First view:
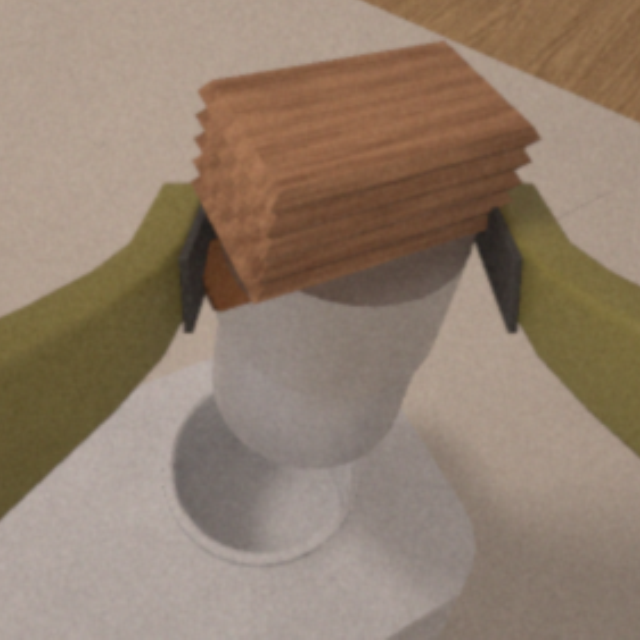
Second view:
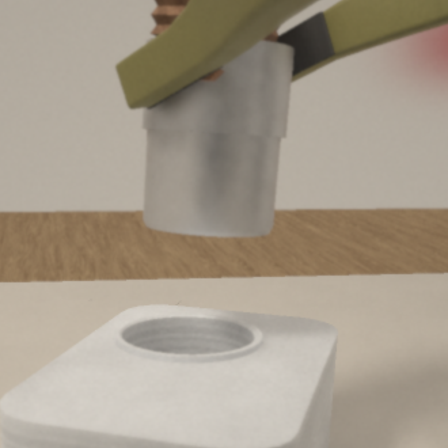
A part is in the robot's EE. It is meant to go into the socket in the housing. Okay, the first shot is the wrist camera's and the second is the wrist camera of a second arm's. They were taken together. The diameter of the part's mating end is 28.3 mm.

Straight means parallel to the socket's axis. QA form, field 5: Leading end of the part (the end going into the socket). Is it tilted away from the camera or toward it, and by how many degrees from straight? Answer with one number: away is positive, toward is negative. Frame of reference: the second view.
-3°
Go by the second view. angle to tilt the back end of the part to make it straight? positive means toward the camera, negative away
+3°
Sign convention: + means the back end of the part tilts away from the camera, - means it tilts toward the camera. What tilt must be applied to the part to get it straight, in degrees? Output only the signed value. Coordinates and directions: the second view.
-3
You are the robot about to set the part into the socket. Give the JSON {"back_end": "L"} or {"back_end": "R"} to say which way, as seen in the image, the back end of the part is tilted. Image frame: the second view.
{"back_end": "R"}
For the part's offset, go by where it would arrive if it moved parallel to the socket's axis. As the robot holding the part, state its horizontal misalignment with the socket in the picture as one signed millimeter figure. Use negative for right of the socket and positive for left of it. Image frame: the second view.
-3.7 mm
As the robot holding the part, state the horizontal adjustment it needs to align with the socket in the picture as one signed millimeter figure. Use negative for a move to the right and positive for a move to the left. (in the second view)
+3.7 mm
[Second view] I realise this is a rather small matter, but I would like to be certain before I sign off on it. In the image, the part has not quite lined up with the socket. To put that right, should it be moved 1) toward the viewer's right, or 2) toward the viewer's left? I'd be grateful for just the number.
2
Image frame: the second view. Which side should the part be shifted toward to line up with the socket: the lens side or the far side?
the lens side
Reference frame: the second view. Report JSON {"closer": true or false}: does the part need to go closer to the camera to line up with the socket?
{"closer": true}
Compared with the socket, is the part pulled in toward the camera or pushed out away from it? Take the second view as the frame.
Pushed out
